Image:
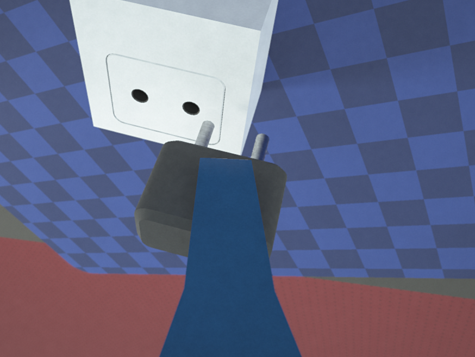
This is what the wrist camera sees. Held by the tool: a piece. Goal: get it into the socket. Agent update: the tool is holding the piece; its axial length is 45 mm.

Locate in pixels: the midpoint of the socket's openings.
[165, 102]
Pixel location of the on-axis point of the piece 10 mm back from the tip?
[228, 153]
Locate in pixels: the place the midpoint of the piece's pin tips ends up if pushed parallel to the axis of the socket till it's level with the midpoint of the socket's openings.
[239, 119]
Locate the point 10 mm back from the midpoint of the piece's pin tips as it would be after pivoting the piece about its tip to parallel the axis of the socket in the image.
[228, 152]
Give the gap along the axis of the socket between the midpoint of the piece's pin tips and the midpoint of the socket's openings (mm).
5.6 mm
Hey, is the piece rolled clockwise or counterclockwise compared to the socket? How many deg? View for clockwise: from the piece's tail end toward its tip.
0°
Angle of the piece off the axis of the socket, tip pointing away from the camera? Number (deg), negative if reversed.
-2
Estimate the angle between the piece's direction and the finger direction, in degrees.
14°
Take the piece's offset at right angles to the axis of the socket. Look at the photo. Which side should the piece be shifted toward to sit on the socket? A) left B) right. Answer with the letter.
A
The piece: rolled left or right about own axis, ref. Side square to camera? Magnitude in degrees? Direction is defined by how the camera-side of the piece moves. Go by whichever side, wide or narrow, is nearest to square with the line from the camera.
left, 6°
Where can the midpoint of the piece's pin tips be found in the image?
[235, 130]
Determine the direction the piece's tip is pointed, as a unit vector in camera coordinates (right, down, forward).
[0.25, -0.76, 0.60]
